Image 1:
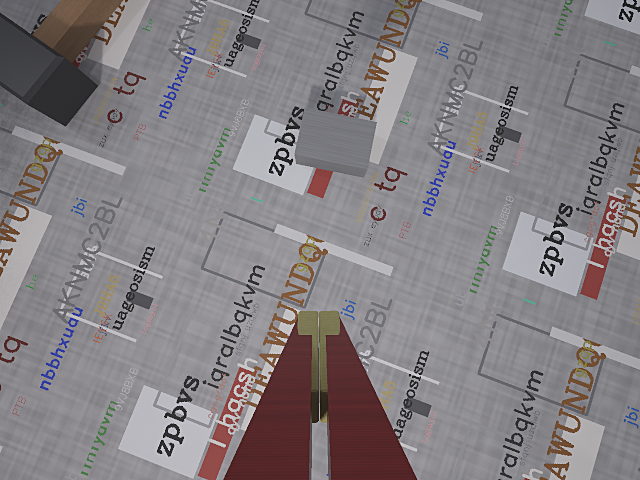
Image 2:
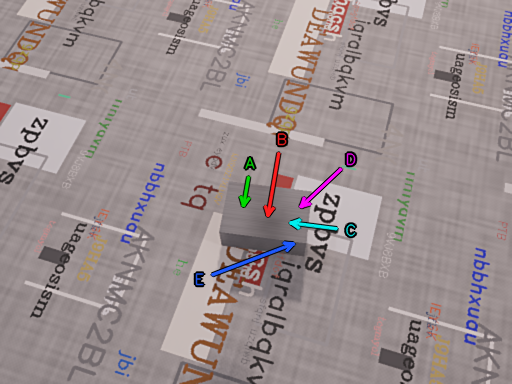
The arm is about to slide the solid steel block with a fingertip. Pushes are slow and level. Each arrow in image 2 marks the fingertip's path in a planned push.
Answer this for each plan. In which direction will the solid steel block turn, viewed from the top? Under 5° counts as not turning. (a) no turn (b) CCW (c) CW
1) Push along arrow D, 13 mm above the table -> c
